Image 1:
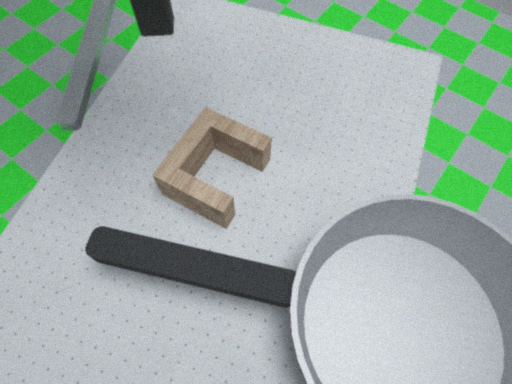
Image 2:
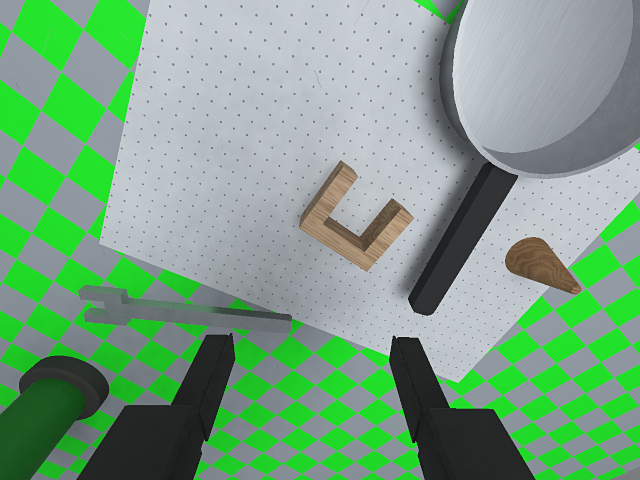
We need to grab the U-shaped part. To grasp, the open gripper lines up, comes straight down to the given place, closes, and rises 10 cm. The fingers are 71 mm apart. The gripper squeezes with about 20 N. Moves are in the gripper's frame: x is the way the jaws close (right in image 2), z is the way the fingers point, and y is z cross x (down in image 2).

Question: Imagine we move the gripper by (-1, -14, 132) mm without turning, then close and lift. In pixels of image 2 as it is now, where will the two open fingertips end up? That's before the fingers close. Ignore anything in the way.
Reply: (272, 219) and (356, 221)

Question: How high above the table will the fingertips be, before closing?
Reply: 28 mm

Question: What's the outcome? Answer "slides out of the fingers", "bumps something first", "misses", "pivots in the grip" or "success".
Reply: success
